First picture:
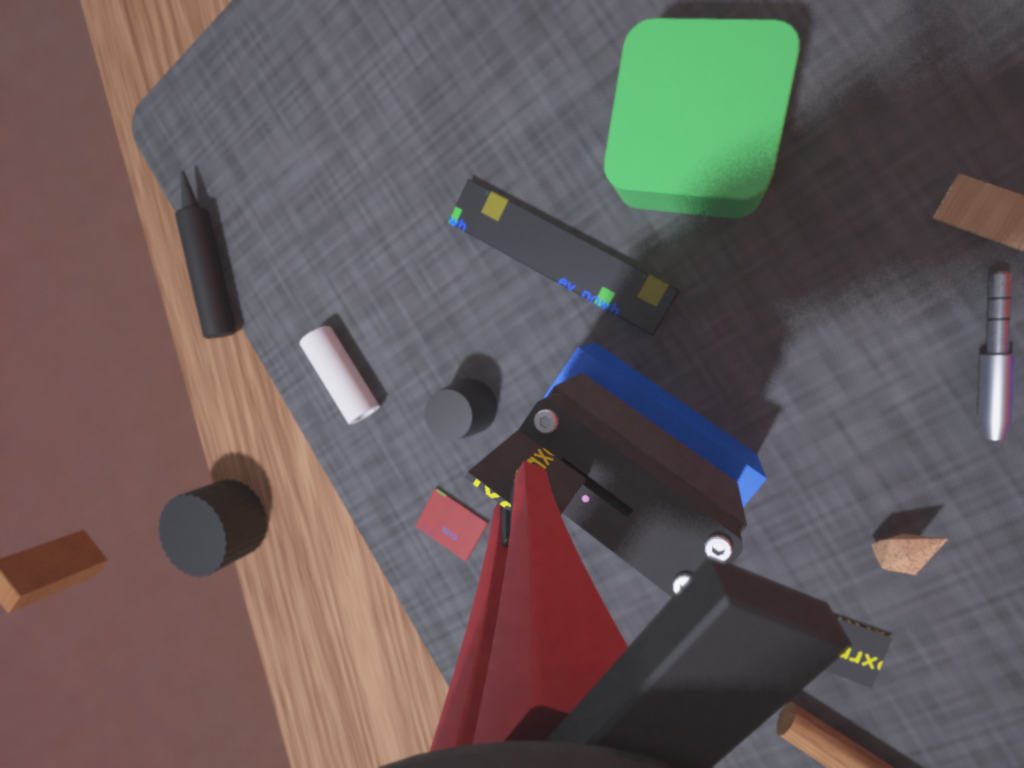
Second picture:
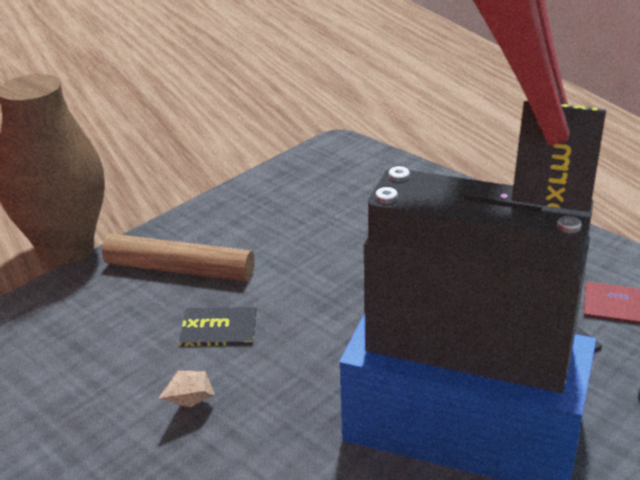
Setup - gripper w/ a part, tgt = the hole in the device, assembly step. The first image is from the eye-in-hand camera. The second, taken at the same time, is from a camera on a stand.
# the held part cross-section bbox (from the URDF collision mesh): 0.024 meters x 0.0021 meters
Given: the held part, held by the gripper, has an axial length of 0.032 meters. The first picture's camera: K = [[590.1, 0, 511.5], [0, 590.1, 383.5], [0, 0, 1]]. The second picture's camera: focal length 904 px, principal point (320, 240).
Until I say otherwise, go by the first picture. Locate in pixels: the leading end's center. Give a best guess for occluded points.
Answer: (550, 456)

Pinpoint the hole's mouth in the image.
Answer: (594, 486)

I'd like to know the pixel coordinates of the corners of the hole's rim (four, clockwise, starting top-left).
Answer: (561, 456), (633, 510), (627, 518), (556, 464)

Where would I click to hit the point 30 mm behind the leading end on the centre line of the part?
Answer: (508, 501)

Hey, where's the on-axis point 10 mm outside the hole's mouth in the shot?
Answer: (588, 497)

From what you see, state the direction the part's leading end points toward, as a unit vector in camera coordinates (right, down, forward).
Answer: [0.39, -0.25, 0.89]

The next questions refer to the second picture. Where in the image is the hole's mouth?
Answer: (501, 203)

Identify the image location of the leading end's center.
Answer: (550, 205)

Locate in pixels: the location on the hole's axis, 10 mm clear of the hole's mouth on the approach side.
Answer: (504, 176)

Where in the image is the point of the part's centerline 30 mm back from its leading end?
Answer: (563, 111)

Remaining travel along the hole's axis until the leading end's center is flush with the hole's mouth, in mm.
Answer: 2.0 mm

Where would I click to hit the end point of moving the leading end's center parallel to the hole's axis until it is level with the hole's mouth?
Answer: (549, 211)

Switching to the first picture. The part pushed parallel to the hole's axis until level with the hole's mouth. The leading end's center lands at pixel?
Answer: (552, 454)

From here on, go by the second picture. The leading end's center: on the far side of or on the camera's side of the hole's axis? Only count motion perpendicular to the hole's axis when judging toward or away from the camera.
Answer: Camera's side

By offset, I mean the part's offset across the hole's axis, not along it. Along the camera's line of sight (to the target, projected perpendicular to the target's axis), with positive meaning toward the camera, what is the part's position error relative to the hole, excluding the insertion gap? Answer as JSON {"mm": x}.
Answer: {"mm": 1.8}

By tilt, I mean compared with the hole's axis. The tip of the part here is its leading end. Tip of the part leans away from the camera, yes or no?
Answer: No

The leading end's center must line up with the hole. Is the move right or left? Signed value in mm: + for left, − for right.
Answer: 15.0

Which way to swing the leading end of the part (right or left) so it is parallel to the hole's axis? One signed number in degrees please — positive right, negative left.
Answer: 1
